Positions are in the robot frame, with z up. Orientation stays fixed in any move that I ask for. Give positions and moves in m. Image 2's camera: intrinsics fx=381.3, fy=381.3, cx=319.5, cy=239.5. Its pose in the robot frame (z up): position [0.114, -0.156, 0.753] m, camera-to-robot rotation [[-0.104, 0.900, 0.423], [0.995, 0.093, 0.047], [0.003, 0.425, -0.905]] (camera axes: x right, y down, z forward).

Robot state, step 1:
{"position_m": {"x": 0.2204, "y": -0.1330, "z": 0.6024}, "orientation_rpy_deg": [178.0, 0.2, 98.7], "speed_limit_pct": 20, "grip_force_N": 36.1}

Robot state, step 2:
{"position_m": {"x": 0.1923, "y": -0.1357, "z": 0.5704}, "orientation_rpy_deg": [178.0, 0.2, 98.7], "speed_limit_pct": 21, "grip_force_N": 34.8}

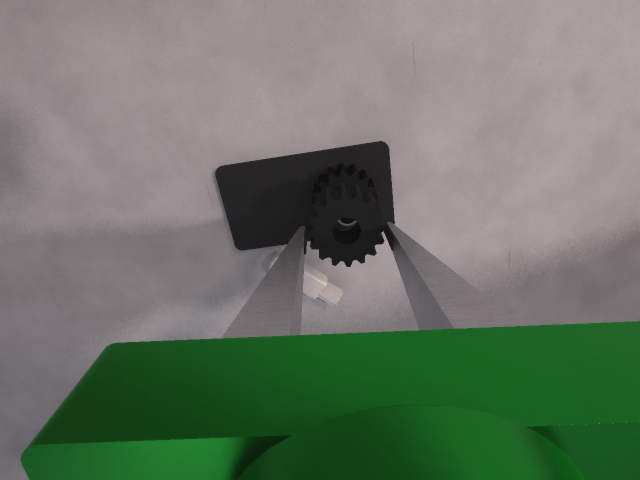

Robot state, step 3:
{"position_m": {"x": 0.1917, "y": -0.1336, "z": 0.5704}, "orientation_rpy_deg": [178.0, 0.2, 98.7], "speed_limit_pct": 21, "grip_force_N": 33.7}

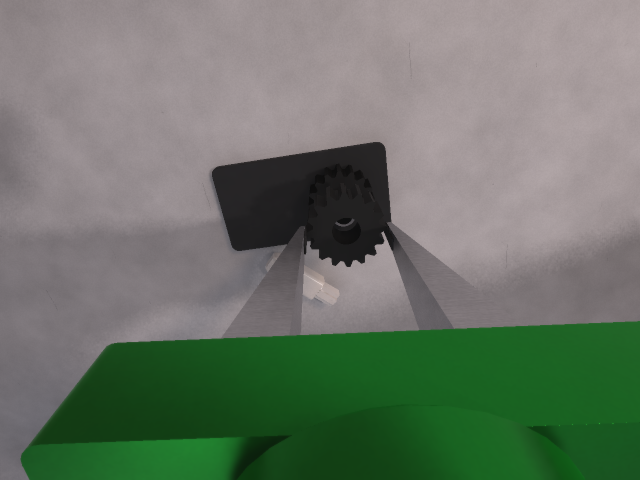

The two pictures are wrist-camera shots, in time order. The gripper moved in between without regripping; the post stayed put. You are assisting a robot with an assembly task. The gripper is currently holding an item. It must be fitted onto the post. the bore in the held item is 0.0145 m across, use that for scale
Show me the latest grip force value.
33.7 N
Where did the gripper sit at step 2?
{"x": 0.1923, "y": -0.1357, "z": 0.5704}
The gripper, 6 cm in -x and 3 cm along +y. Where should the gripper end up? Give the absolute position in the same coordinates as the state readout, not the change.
{"x": 0.1317, "y": -0.1036, "z": 0.5704}
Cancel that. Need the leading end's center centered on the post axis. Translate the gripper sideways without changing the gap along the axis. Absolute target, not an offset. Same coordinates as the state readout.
{"x": 0.1917, "y": -0.1336, "z": 0.5704}
